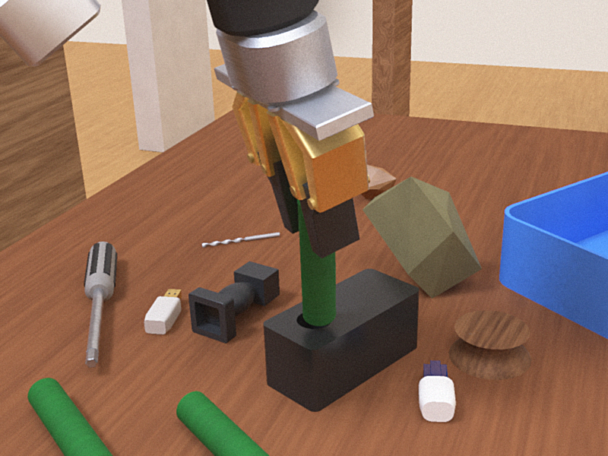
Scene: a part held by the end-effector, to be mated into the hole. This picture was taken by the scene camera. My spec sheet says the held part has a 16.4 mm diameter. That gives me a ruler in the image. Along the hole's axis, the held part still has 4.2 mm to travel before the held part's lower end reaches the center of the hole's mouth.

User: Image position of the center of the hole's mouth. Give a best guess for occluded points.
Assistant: [314, 319]
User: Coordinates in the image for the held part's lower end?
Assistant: [319, 316]
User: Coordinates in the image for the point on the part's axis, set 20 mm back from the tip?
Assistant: [318, 287]
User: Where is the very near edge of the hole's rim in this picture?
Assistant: [314, 329]
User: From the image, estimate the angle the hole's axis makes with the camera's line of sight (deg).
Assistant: 59
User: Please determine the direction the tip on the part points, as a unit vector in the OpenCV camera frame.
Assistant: [0.03, 0.78, 0.63]
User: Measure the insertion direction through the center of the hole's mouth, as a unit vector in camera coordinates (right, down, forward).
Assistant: [0.03, 0.91, 0.41]
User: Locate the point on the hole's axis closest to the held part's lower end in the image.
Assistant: [314, 312]
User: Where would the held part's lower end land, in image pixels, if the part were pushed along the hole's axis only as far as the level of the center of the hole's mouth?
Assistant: [319, 324]
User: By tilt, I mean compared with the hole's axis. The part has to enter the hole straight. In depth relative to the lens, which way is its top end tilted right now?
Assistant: Toward the lens
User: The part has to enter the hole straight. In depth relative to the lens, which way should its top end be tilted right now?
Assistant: Away from the lens
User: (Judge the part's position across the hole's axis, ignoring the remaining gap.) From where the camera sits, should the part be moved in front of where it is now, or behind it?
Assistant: behind
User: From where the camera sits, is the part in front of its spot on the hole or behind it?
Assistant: in front
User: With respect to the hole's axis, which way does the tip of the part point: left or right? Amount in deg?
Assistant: 0°
